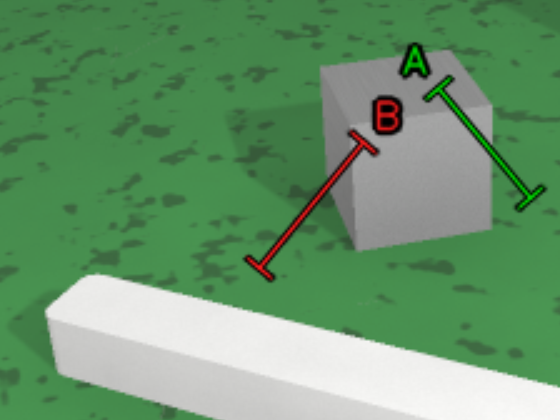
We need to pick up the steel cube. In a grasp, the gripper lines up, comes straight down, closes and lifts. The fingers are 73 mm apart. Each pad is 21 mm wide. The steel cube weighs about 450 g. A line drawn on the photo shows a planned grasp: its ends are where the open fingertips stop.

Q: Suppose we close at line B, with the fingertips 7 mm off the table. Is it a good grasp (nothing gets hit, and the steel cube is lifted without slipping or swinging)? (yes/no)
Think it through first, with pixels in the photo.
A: Open fingertips: (259, 268) and (363, 142)
Way in: clear.
The fingers overlap it by 31 mm from their tips.
They only catch its edge, so the first finger pushes it aside.
Answer: no
